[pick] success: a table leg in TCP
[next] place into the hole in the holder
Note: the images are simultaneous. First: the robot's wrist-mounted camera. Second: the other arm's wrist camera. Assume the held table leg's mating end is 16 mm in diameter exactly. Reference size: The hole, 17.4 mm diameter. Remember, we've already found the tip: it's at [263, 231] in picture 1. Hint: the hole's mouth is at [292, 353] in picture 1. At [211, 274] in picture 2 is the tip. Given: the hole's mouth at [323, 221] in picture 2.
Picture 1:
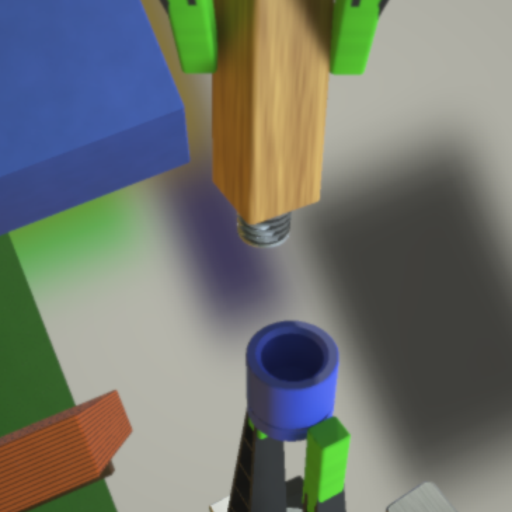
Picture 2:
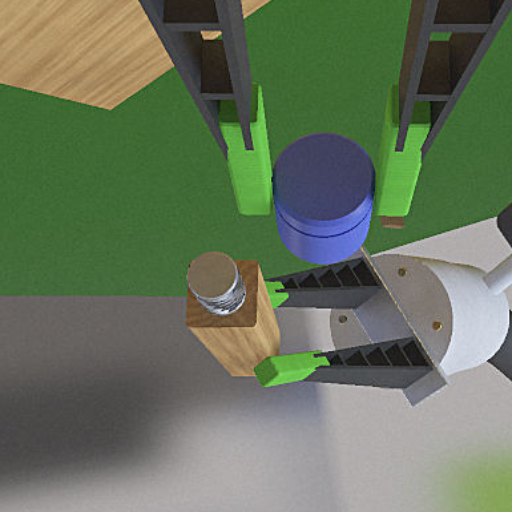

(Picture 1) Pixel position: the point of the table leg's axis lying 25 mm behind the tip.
[266, 162]
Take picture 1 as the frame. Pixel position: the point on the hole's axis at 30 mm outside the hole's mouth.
[295, 272]
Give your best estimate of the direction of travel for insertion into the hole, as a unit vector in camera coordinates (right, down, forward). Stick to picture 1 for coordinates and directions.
[-0.01, 0.75, 0.66]
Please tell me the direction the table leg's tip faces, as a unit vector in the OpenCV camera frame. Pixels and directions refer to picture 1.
[-0.03, 0.71, 0.70]
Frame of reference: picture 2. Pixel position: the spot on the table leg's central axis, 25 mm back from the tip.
[227, 302]
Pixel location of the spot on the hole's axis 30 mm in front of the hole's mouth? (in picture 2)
[322, 263]
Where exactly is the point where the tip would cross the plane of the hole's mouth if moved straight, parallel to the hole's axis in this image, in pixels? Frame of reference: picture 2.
[203, 252]
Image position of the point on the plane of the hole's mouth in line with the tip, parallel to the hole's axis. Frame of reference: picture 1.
[263, 271]
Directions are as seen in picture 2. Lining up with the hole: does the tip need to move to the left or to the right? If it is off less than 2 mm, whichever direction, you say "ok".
right
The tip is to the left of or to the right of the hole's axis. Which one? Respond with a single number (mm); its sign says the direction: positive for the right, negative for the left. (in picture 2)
-34.1
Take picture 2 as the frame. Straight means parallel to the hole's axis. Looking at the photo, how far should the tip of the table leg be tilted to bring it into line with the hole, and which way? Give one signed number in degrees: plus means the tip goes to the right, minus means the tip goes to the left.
3.3°
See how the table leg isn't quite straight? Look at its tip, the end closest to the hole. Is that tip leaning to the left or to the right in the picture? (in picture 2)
Left
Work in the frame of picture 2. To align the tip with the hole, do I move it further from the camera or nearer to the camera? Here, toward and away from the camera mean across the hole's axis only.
further
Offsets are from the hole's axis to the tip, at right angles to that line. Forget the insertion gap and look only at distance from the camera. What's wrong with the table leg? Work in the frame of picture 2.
Too close to the camera.
